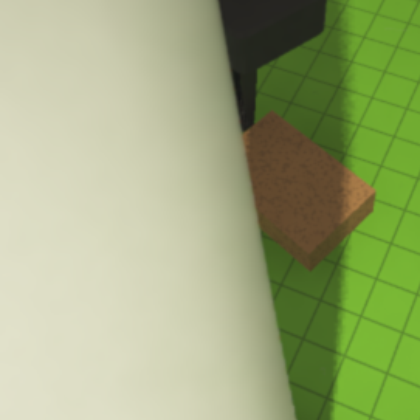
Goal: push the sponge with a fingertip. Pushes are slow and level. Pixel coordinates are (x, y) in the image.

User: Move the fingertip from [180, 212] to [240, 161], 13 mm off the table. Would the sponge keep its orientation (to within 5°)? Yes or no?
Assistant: No
